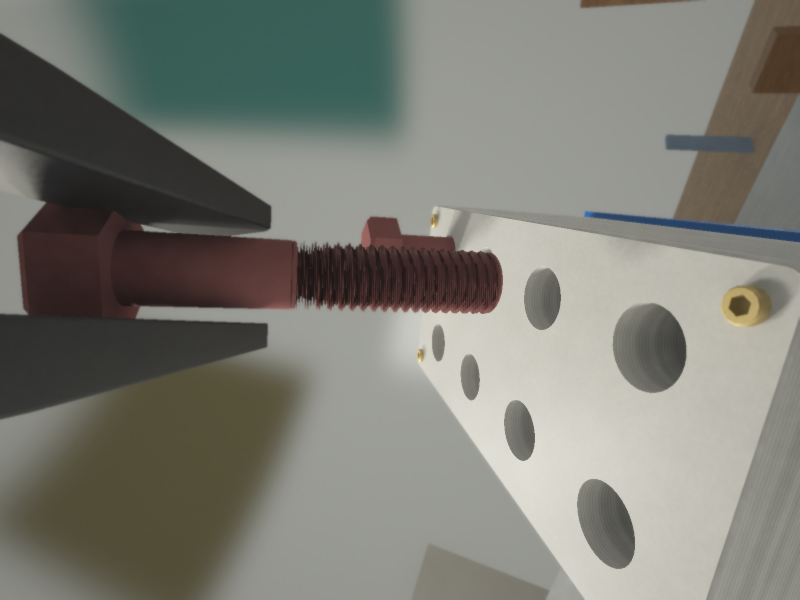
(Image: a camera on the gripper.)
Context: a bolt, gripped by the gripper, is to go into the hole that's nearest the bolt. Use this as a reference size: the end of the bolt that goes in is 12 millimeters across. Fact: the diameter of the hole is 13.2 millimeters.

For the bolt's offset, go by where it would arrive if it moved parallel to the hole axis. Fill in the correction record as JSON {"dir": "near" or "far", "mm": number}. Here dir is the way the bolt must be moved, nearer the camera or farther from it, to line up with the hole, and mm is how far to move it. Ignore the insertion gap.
{"dir": "far", "mm": 4.1}
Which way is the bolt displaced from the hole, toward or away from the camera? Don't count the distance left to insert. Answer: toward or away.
toward
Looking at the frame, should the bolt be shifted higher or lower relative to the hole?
Lower
